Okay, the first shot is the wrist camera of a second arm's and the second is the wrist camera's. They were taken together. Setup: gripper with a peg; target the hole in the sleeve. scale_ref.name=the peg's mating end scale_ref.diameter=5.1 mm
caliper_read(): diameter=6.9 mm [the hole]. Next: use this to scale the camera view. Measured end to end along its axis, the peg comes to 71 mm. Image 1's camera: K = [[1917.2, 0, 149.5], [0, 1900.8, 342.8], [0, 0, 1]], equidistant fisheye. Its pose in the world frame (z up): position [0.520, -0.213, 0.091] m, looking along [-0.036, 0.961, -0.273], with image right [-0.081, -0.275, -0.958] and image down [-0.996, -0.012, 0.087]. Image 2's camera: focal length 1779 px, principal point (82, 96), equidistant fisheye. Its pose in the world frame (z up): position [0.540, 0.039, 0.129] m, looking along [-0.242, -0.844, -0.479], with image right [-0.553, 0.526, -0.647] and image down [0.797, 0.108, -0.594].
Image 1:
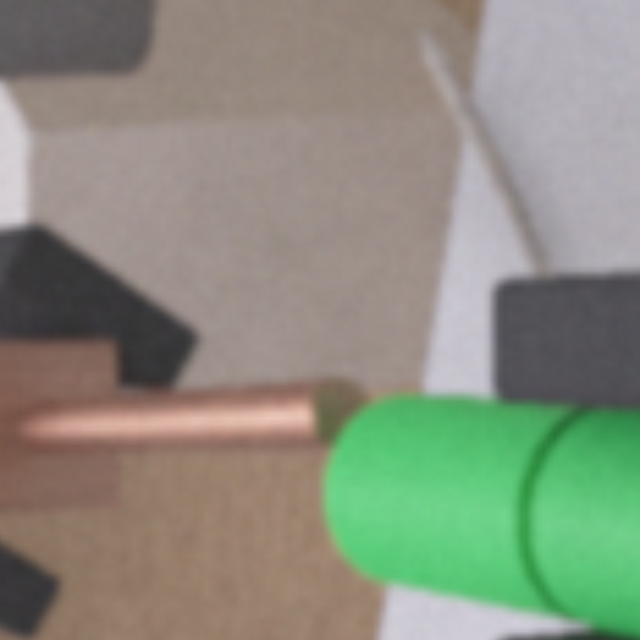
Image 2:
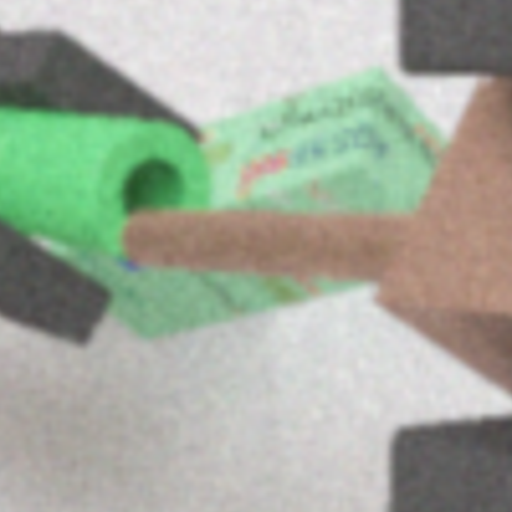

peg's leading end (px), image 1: (341, 413)
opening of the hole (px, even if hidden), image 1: (407, 489)
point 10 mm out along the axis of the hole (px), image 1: (334, 480)
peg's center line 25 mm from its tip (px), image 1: (174, 421)
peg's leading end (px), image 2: (146, 238)
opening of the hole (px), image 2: (154, 194)
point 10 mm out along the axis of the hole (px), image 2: (207, 202)
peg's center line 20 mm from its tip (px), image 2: (260, 243)
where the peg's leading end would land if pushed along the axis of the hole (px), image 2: (114, 231)
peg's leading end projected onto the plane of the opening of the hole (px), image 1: (387, 416)

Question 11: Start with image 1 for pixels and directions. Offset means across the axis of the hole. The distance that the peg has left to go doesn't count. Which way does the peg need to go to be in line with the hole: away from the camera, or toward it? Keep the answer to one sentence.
It needs to go away from the camera.

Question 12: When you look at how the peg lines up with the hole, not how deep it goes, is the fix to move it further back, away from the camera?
Yes

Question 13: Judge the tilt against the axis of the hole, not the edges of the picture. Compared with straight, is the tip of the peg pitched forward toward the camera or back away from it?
The tip is pitched back away from the camera.

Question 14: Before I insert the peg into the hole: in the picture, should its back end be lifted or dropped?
Lifted

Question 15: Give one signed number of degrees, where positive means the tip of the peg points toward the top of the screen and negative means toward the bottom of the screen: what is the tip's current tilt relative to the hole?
4
